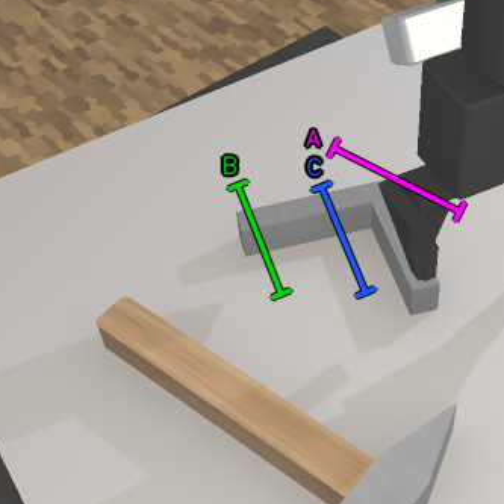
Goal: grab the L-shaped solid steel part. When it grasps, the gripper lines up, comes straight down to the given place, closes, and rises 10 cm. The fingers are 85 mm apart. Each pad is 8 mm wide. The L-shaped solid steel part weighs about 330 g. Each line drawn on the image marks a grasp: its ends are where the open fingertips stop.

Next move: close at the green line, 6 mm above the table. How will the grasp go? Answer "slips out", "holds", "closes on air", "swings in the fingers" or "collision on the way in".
holds
